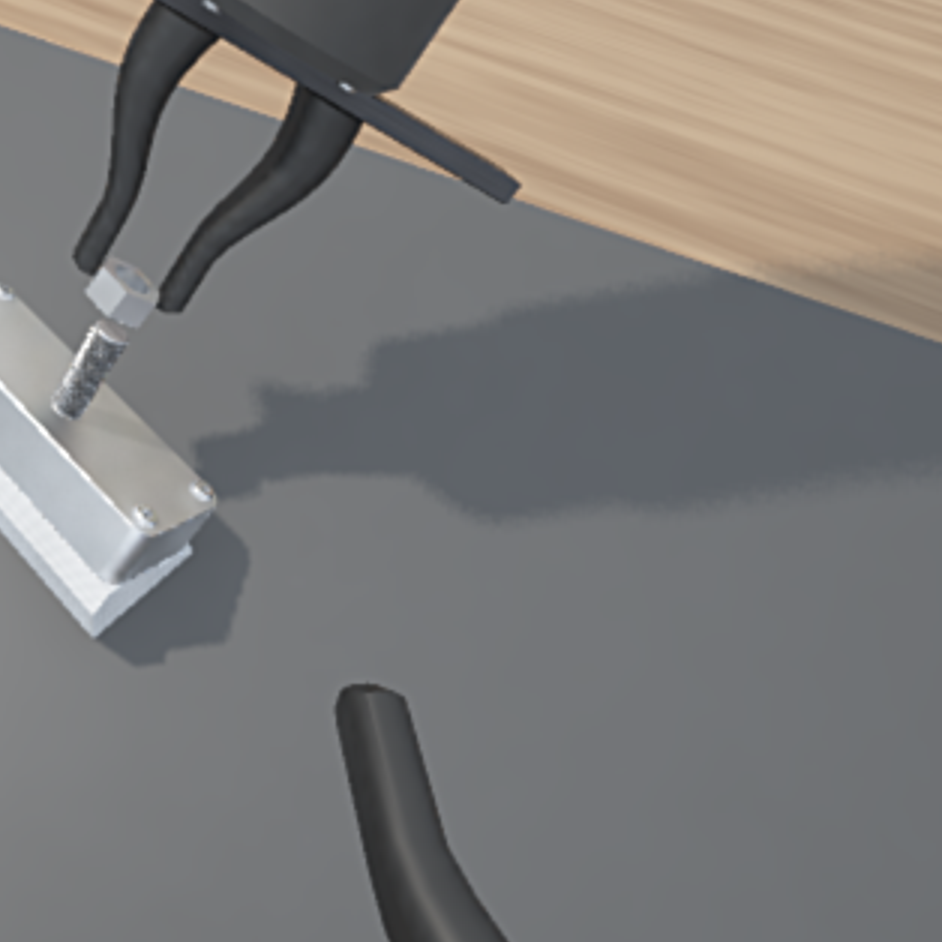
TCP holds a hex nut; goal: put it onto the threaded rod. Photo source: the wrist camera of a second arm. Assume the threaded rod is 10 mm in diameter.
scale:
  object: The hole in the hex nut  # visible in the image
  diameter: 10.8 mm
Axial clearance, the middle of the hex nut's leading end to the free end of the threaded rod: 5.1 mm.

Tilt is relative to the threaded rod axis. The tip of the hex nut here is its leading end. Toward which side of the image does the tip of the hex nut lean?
Left
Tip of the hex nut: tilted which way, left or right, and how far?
5.9° to the left
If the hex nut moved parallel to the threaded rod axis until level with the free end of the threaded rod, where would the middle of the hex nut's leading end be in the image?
[104, 320]
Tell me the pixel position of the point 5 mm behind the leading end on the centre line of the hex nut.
[124, 290]
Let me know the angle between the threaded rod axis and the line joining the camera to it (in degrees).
64.9
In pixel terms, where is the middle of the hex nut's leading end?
[113, 304]
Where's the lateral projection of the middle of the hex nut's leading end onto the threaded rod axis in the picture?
[122, 315]
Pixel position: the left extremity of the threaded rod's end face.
[96, 321]
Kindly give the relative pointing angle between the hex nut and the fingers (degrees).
6.1
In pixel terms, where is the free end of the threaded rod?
[112, 331]
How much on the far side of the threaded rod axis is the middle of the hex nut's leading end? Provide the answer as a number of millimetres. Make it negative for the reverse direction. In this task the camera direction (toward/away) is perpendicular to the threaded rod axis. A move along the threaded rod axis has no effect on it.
3
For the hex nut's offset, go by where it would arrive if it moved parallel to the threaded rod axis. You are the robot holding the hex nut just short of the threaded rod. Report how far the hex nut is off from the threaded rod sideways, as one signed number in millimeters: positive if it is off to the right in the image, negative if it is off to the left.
-3 mm
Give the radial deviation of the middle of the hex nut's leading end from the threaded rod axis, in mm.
4
